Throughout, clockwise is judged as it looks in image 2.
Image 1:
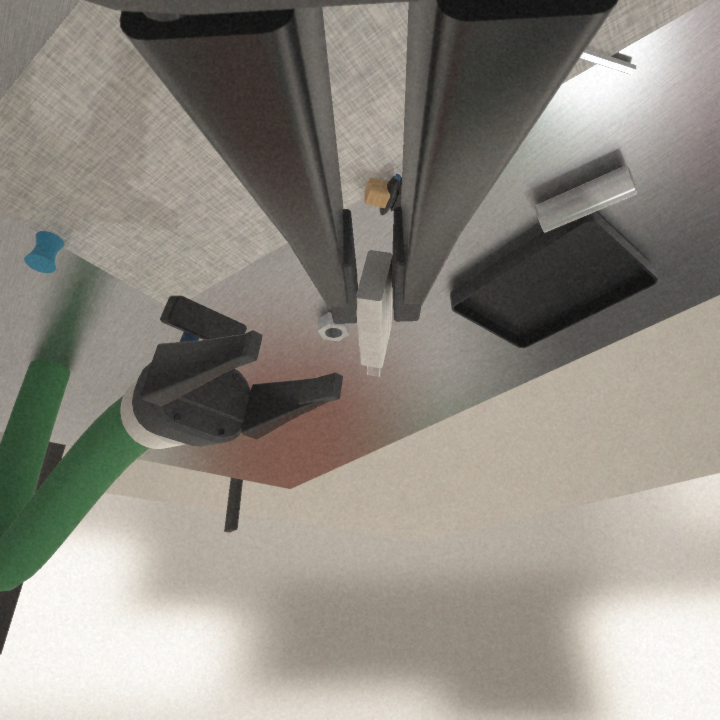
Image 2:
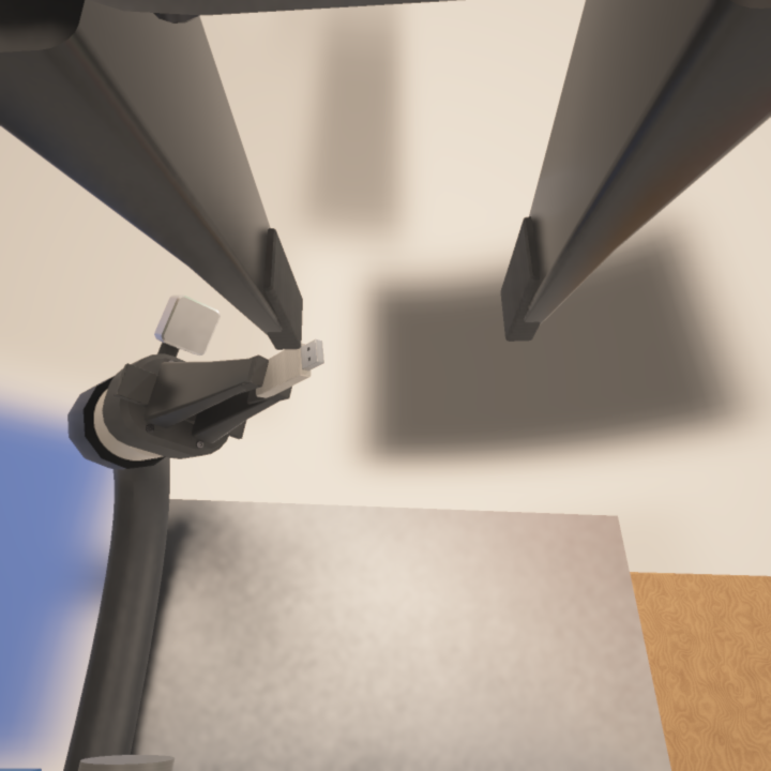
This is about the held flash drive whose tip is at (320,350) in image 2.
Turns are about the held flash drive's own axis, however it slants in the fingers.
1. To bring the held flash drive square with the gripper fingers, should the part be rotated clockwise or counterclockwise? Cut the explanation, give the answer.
Clockwise
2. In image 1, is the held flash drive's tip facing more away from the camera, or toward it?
Away
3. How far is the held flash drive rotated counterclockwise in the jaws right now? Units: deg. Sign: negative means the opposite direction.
+13
